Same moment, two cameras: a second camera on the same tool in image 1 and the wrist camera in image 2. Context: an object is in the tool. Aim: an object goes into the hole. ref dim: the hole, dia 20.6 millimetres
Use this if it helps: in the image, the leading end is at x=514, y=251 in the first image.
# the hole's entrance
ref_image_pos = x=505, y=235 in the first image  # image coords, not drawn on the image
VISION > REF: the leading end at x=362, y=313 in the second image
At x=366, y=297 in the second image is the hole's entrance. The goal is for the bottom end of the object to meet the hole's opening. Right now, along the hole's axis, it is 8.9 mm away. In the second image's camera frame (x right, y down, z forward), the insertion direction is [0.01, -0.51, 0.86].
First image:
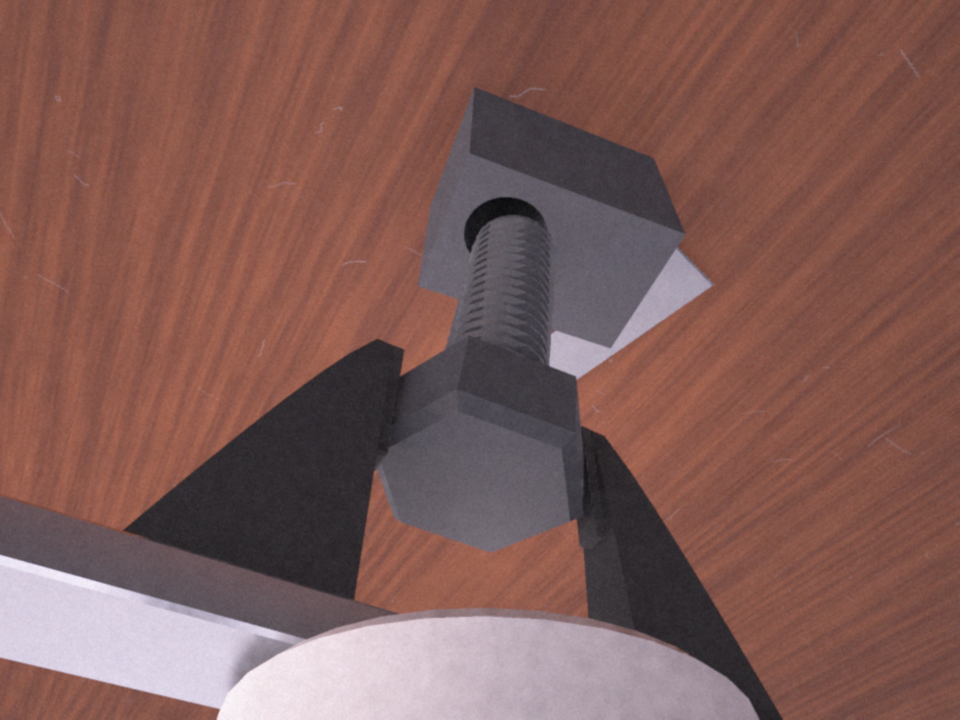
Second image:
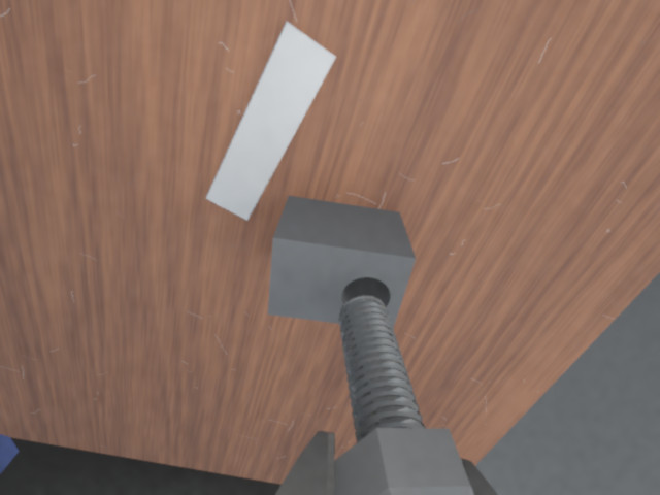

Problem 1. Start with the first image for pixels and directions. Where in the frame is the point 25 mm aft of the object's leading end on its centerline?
x=505, y=310
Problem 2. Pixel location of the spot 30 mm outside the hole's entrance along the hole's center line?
x=506, y=306
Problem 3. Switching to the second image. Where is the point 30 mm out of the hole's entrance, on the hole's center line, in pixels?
x=371, y=350
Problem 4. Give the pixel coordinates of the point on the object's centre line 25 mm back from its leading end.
x=373, y=362
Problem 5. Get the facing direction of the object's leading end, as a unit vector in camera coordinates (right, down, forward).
[-0.09, -0.52, 0.85]
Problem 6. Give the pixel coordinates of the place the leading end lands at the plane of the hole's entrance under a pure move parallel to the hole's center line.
x=361, y=299
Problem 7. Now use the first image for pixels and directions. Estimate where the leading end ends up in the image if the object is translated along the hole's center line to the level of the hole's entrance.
x=514, y=232
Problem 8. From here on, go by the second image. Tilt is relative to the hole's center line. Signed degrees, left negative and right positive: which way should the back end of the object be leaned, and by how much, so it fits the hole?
-6°
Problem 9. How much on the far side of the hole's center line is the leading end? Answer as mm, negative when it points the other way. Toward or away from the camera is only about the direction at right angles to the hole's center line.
1.0
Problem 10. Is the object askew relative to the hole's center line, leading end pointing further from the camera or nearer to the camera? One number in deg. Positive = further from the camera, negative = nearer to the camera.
-1
